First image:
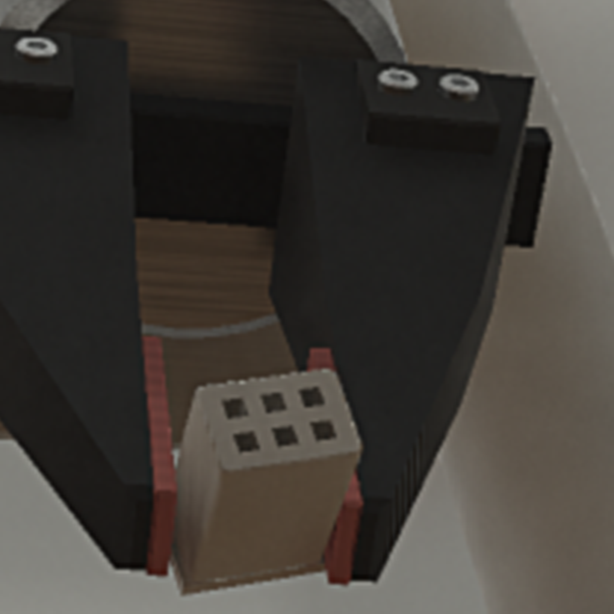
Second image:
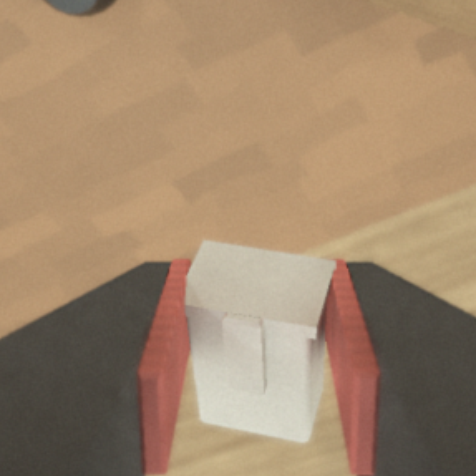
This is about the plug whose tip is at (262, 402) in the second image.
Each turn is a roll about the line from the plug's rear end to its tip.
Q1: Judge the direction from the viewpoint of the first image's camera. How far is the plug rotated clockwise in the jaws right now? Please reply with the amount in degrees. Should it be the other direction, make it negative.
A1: -15.0
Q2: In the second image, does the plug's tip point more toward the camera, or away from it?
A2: Away
